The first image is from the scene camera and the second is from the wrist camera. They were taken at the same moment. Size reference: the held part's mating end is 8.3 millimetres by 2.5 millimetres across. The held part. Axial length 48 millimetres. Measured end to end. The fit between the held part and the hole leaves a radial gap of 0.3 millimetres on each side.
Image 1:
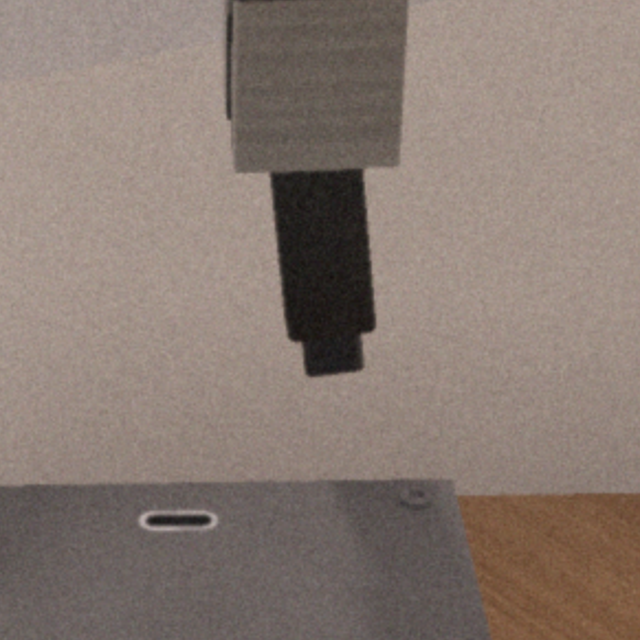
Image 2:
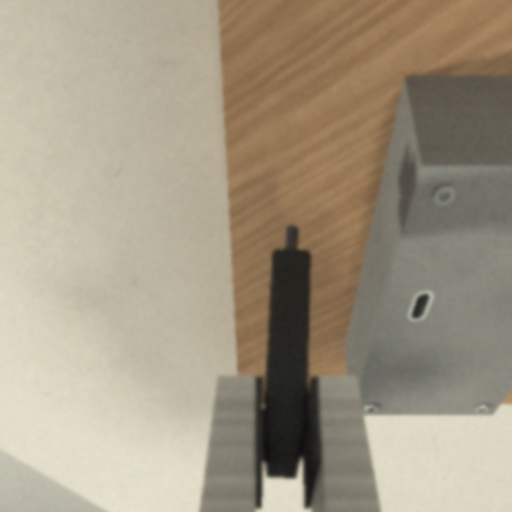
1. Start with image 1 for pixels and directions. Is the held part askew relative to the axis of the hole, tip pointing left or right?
Right
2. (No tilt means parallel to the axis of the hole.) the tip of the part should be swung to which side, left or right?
left
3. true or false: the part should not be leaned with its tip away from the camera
false
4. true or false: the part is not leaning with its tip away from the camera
true
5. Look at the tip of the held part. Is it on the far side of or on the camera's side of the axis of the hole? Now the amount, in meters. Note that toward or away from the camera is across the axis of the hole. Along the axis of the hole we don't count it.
Far side, 0.034 m
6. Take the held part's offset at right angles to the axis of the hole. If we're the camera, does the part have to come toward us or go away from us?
toward us
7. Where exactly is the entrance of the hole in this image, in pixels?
[178, 520]
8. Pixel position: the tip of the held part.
[334, 371]
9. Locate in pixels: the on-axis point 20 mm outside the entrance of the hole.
[182, 389]
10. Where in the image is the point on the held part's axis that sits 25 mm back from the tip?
[319, 208]
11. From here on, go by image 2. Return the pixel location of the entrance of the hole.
[420, 306]
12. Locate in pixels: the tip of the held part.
[291, 238]
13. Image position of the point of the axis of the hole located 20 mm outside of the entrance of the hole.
[431, 377]
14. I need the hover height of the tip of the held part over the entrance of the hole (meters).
0.003 m
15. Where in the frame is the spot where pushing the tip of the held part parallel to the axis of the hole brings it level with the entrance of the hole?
[291, 226]
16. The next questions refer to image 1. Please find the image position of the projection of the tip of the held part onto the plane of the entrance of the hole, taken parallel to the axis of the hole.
[333, 391]
